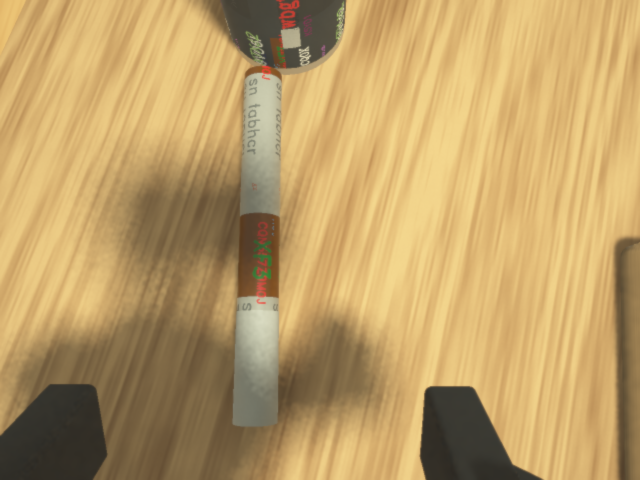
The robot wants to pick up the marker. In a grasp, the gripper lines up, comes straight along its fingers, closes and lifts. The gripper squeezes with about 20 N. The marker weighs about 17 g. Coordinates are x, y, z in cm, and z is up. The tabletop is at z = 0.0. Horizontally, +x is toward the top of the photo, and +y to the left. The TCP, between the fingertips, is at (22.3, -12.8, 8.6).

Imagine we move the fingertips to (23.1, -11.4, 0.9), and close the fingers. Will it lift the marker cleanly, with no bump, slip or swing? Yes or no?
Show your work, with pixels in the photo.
Open fingertips: (163, 366) and (341, 367)
Their height above the table: 0.9 cm
Way in: clear.
The fingers overlap it by 1.3 cm from their tips.
Width at the pads: 1.5 cm
Once gripped, the pads press on it head-on.
Weight: about 17 g
Center of mass: (259, 236)
The pads can hold that.
Answer: Yes
